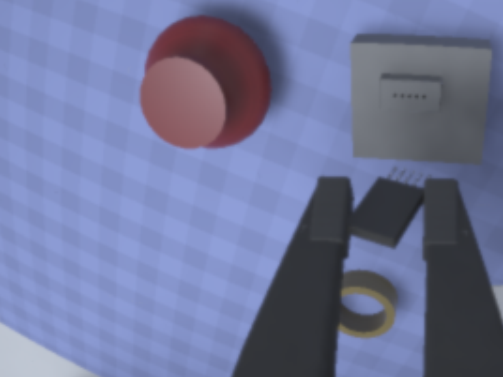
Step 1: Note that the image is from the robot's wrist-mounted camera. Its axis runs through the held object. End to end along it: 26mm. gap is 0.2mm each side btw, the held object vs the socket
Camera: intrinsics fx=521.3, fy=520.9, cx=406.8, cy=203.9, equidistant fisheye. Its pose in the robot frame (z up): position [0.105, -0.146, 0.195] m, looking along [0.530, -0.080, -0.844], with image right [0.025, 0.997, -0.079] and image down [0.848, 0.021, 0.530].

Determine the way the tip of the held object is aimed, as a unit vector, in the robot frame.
[-0.19, 0.35, -0.92]
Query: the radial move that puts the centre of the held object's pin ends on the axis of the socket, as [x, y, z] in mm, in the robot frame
[-4.4, -4.4, 0.0]
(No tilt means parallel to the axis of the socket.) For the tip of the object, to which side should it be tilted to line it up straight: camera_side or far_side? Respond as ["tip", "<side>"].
["tip", "far_side"]
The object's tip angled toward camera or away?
toward
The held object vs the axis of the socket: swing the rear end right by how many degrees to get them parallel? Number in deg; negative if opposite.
18
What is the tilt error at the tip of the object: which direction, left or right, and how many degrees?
Right, 18°
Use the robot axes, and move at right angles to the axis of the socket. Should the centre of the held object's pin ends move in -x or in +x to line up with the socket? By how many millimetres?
-x, 4.4 mm
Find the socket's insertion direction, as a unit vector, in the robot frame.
[0.00, 0.00, -1.00]
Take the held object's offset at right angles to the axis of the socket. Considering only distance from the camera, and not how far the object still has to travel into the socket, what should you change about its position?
Move it closer to the camera
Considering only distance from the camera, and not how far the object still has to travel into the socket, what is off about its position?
It is too far from the camera
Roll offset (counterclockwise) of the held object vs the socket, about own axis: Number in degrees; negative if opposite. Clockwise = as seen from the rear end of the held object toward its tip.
1
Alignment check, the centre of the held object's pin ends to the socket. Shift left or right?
Left
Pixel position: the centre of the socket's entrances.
(409,96)
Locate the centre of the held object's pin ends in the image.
(413,171)
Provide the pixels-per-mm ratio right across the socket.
2.8
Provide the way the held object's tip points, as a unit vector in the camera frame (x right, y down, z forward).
[0.41, -0.64, 0.64]
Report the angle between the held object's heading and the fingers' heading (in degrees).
27°
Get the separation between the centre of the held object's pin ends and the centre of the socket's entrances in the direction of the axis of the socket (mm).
47.8 mm
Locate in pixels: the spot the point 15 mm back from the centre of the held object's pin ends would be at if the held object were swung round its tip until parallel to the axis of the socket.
(408,200)
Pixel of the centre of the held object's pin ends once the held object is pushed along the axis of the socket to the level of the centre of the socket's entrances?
(422,107)
